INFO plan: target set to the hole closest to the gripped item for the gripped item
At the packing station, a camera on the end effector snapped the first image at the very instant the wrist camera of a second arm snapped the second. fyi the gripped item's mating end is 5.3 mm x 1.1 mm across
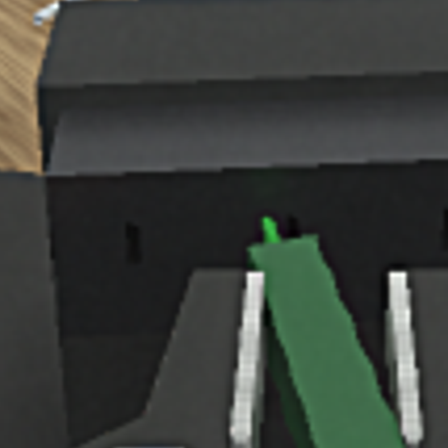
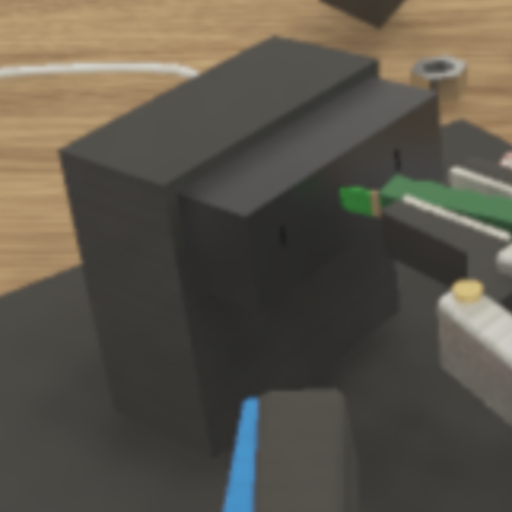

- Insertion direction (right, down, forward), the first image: [-0.09, -0.38, 0.92]
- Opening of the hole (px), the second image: (342, 197)
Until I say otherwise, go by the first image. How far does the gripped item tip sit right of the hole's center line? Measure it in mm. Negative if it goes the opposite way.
-2.9
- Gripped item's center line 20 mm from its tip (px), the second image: (434, 215)
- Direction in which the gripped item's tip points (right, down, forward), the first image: [-0.23, -0.37, 0.90]
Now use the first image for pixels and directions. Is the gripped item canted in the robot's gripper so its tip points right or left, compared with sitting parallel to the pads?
Left
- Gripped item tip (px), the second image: (342, 196)
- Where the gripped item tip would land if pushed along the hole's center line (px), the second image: (331, 193)
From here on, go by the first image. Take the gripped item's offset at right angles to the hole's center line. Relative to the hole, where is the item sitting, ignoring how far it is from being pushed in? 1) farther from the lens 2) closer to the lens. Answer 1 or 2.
2
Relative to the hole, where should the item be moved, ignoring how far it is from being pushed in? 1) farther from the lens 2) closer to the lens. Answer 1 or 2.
1
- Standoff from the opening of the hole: 2.6 mm
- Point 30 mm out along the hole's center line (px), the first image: (316, 404)
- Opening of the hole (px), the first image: (293, 237)
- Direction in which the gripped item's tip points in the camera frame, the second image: [-0.88, -0.19, 0.44]
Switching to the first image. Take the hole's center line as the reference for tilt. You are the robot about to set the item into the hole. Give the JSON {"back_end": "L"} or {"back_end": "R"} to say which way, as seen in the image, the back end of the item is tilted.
{"back_end": "R"}
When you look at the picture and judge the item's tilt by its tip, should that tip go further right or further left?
The tip should go further right.
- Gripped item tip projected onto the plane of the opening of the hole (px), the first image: (265, 219)
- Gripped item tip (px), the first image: (266, 231)
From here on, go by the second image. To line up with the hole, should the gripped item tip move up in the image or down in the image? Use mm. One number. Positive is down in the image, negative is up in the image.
0.1
